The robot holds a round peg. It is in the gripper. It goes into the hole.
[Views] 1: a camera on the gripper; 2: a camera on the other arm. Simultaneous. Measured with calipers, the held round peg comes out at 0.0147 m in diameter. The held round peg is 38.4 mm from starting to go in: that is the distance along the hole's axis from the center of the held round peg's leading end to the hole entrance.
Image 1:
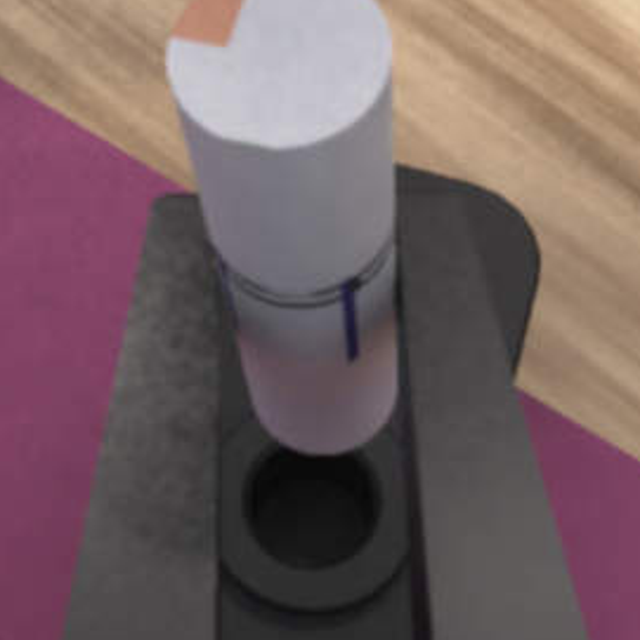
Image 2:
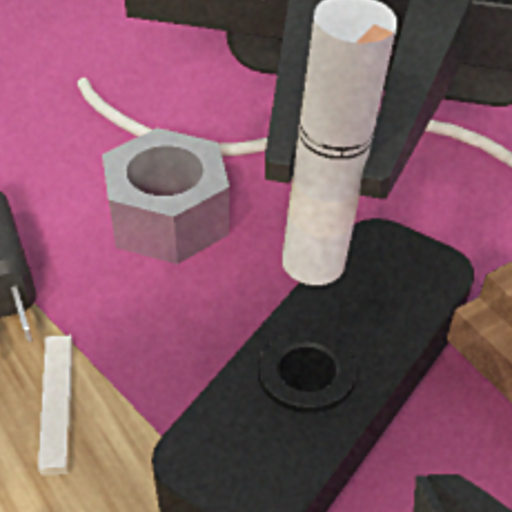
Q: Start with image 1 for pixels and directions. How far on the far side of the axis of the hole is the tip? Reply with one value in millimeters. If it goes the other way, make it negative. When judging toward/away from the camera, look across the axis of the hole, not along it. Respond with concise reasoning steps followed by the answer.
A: Image 1: tip at x=323, y=383, hole at x=311, y=498
Image 2: tip at x=313, y=261, hole at x=307, y=366
Let g be the gap along the axis, d the offset away from image 1's camera, and s the offset to the right in image 1
s ≈ 1.0 mm
In image 1 it looks 11.2 mm out along the axis: 0.28 g + 0.96 d - 0.01 s = 11.2
In image 2 it looks 24.4 mm out along the axis: 0.64 g - 0.75 d + 0.16 s = 24.4
Solving: g = 38.4 mm, d = 0.5 mm
=> 0.5

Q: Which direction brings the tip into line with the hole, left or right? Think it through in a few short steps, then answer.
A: Tip at x=323, y=383, hole at x=311, y=498
Gap along the axis ≈ 38.4 mm
Pushed straight in, it lands at x=320, y=495
Its miss has a component of 8.5 px right
Scale that way ≈ 8.13 px/mm
Offset = 8.5 / 8.13 = 1.0 mm
=> Left

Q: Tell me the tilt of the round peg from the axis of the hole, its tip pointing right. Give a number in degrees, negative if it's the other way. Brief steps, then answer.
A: Tip at x=323, y=383
50 mm back along its center line: x=289, y=126
If it were straight, that would be at x=331, y=128
The difference has a component of 42.4 px left
At about 14.21 px/mm, that's 42.4 / 14.21 = 3.0 mm
Its back end leans asin(3.0 / 50) = 3° that way, so its tip points right
=> 3
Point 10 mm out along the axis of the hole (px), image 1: x=311, y=473
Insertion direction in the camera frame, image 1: [0.02, 0.53, 0.85]
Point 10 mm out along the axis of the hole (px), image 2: x=310, y=342
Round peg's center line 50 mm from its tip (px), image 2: x=347, y=67
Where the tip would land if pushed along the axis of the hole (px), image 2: x=303, y=366
